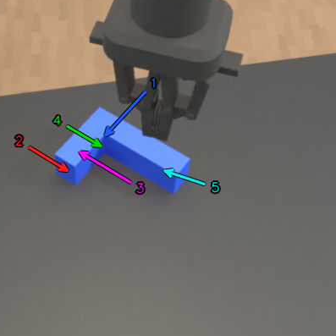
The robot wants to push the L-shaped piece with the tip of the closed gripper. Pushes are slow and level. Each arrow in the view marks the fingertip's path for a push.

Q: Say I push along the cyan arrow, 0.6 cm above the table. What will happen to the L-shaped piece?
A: It slides along with almost no turn.
